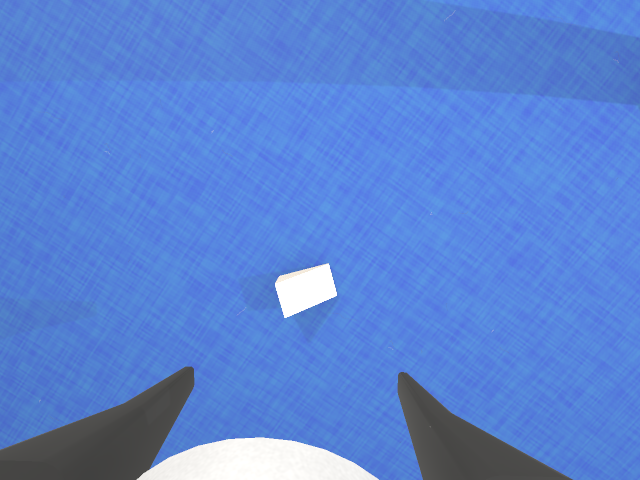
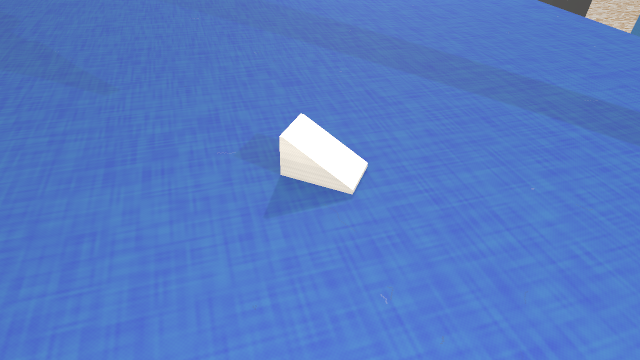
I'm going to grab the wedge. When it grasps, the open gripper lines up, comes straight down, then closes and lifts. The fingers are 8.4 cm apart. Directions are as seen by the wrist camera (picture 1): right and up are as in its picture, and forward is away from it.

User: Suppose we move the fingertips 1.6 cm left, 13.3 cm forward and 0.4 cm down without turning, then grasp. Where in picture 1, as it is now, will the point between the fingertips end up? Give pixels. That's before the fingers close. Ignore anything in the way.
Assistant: (288, 315)

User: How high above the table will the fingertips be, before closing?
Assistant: 1.6 cm

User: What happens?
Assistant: It slips out as the fingers close.
